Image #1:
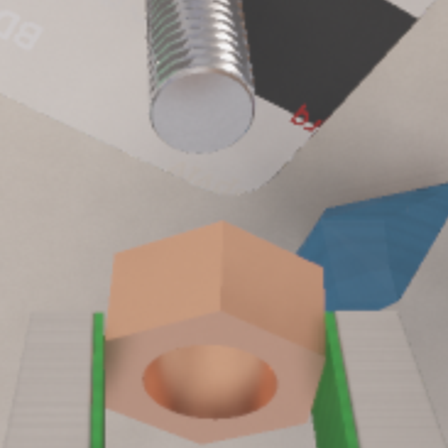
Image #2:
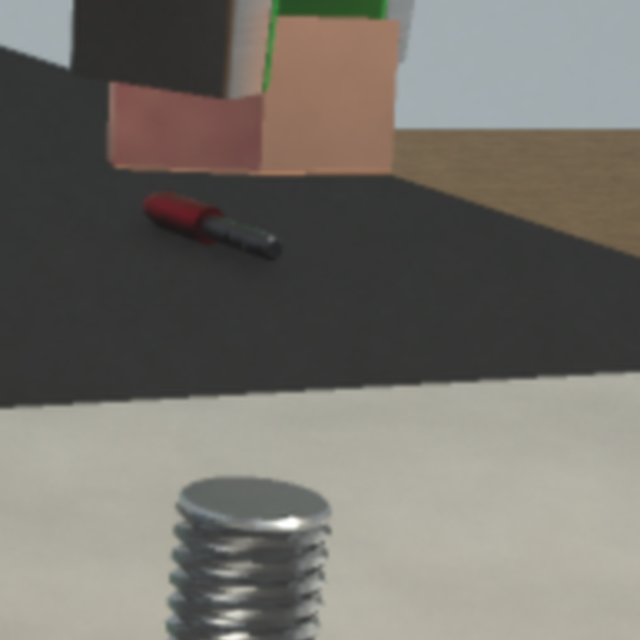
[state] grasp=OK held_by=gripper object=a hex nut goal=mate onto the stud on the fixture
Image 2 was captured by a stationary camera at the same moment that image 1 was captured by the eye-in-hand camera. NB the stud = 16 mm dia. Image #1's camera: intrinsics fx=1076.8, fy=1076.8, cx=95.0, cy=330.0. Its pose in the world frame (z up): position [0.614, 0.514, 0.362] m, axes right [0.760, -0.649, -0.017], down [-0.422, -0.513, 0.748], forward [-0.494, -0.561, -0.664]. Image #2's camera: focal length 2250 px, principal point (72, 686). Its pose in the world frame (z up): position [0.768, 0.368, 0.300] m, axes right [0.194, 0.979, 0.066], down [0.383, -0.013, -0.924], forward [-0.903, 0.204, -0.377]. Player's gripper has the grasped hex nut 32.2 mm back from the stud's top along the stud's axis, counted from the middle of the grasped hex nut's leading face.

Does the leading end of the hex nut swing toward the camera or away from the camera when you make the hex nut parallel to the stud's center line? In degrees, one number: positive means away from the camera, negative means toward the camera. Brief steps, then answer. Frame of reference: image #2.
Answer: If it were straight, the hex nut would be seen about 81° from end-on
It's seen about 88° from end-on
Its back end leans 88 - 81 = 7° away from the camera, so its leading end points toward the camera
Answer: 7

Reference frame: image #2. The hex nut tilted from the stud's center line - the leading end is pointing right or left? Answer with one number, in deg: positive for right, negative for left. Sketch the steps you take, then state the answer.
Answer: Leading end at (245, 167)
10 mm back along its center line: (249, 58)
If it were straight, that would be at (255, 59)
The difference has a component of 6.3 px left
At about 10.69 px/mm, that's 6.3 / 10.69 = 0.6 mm
Its back end leans asin(0.6 / 10) = 3° that way, so its leading end points right
Answer: 3

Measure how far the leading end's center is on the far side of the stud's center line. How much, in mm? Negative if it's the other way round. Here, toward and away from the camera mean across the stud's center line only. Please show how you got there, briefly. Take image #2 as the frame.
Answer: Image #2: leading end at (245, 167), stud at (255, 497)
Image #1: leading end at (213, 295), stud at (202, 114)
Let g be the gap along the axis, d the offset away from image #2's camera, and s the offset to the right in image #2
s ≈ -4.1 mm
In image #2 it looks 31.2 mm out along the axis: 0.96 g + 0.29 d = 31.2
In image #1 it looks -0.4 mm across the axis (right is positive): -0.96 d - 0.27 s = -0.4
Solving: g = 32.0 mm, d = 1.6 mm
Answer: 1.6
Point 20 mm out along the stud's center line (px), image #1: (209, 206)
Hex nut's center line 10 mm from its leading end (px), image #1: (210, 359)
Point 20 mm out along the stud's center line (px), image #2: (275, 300)
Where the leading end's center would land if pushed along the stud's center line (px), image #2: (214, 489)
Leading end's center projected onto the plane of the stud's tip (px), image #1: (201, 138)
